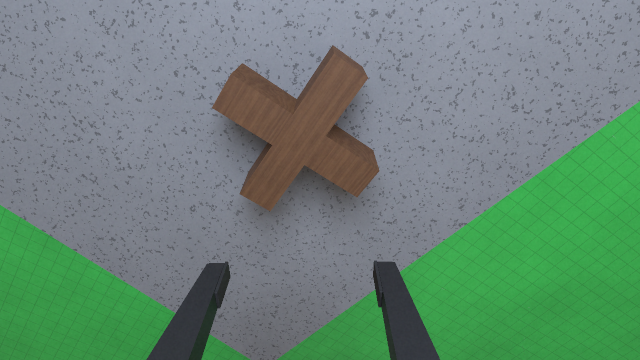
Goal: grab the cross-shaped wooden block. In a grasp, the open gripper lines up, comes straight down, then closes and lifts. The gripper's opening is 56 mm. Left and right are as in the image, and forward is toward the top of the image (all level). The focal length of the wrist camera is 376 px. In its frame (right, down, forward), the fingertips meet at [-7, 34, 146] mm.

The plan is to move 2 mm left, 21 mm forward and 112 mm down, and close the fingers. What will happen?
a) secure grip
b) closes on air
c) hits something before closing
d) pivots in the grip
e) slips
c

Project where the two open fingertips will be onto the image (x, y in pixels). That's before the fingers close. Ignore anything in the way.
[262, 123] and [351, 122]

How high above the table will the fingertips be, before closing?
23 mm

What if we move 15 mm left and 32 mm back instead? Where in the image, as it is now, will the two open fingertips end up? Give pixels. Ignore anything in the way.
[202, 326] and [332, 325]

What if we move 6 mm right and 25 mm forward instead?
[237, 214] and [393, 212]

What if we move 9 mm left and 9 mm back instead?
[208, 285] and [348, 284]

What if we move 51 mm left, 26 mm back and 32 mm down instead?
[148, 266] and [259, 265]

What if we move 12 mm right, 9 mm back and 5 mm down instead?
[263, 277] and [399, 276]

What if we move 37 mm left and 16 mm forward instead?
[126, 233] and [276, 232]

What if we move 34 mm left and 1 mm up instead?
[142, 270] and [286, 269]

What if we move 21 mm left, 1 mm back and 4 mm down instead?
[179, 264] and [318, 263]
